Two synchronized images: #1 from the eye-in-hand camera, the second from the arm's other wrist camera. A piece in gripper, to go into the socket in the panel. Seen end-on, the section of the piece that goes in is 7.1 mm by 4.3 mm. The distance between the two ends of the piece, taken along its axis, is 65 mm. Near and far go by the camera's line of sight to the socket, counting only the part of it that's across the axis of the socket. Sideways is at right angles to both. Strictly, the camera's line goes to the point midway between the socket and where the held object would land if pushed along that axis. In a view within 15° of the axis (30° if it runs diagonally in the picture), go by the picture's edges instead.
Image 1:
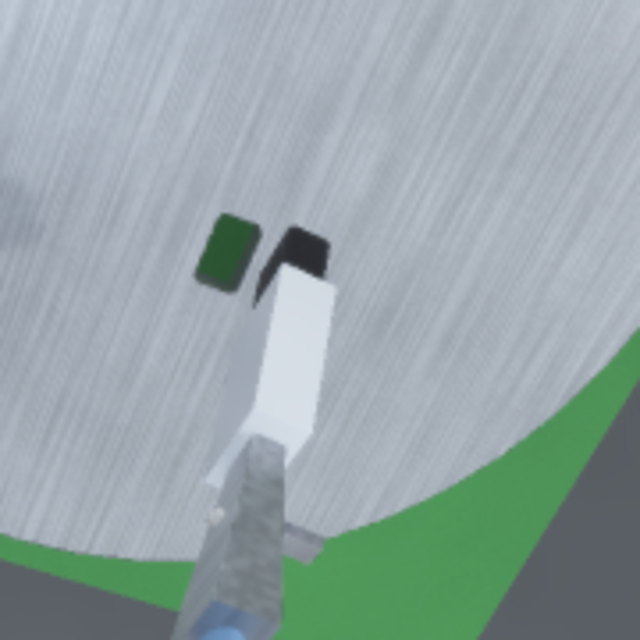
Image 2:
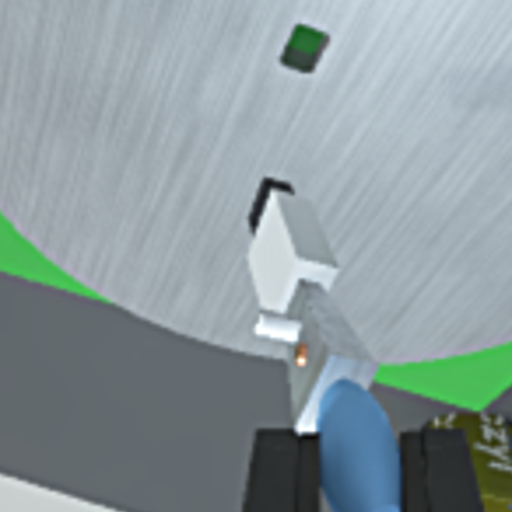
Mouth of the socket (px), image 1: (228, 254)
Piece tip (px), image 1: (294, 258)
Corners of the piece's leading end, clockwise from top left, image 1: (291, 221), (332, 240), (298, 293), (258, 275)
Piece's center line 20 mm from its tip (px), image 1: (265, 408)
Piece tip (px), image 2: (269, 201)
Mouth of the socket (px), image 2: (304, 50)
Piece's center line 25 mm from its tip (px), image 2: (301, 295)
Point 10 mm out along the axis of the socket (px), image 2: (297, 99)
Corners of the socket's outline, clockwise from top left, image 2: (297, 22), (332, 36), (311, 76), (277, 63)
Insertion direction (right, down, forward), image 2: [0.09, -0.87, 0.49]
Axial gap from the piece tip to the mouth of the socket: 0.0227 m
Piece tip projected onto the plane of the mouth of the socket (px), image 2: (286, 86)
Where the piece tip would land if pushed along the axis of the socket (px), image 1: (255, 190)
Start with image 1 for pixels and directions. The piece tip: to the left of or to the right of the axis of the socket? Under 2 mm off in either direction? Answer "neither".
Right
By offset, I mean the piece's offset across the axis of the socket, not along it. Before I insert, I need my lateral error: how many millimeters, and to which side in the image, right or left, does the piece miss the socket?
5.7 mm, right
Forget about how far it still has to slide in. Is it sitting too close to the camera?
Yes
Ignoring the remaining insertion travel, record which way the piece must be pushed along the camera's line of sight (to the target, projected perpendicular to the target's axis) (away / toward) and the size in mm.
Away, 4.7 mm
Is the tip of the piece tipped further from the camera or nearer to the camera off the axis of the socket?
Nearer
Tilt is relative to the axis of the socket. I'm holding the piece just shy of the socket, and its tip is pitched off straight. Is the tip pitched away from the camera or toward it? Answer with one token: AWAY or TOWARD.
TOWARD
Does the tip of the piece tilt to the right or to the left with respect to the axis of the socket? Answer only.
Right
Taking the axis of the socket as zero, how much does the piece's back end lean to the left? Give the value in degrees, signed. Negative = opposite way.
24.2
